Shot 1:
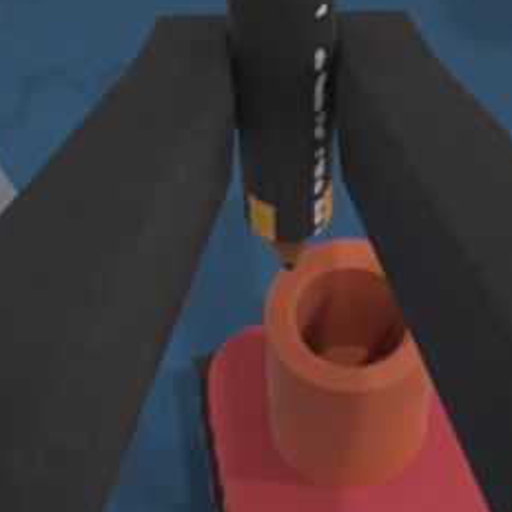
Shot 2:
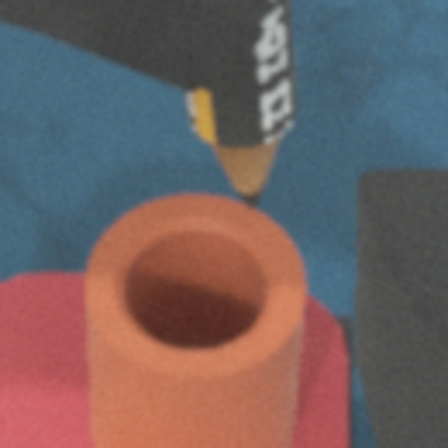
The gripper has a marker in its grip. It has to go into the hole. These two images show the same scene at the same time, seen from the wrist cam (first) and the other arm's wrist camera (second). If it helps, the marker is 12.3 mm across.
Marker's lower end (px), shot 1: (289,267)
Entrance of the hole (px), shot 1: (351,311)
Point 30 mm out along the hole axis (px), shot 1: (356,188)
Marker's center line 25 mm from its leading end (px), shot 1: (286,177)
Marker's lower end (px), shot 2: (251,205)
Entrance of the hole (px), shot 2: (195,283)
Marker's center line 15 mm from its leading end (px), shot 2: (243,124)
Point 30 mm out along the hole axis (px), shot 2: (199,126)
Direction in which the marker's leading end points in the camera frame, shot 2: [0.09, 0.61, 0.78]
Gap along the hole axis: 4.8 mm
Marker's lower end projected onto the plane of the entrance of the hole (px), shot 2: (250,228)
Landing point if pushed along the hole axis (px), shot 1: (289,285)
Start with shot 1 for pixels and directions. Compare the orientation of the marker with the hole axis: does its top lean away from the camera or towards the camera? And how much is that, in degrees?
5.4° towards
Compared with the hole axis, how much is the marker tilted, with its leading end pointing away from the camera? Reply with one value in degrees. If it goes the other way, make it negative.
5.4
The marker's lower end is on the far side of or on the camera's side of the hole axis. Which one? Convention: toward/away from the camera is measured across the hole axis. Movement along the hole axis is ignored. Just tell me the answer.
Far side
